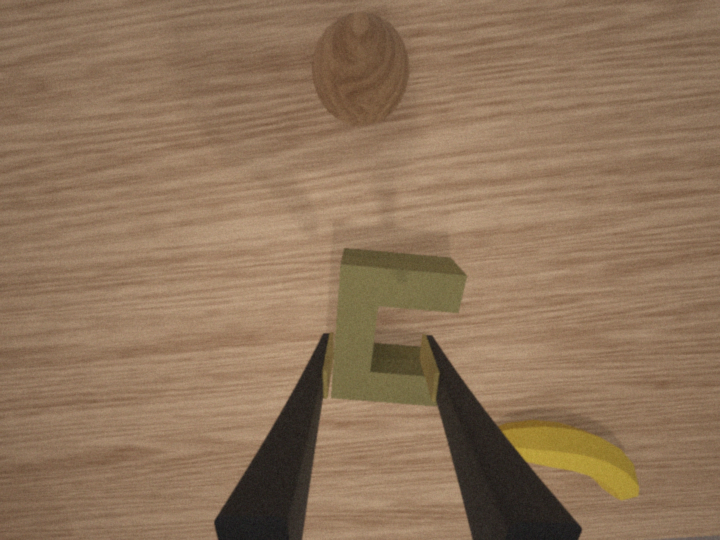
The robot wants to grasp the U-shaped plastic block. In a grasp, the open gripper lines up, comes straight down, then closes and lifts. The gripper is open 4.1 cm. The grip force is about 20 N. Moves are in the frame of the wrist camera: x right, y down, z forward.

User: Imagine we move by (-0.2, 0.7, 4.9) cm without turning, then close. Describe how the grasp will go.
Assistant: A finger hits the U-shaped plastic block on the way in.

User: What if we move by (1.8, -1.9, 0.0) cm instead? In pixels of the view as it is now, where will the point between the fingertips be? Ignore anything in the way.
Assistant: (414, 304)

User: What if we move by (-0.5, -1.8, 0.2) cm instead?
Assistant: (365, 307)

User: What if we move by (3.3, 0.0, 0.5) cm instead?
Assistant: (443, 342)
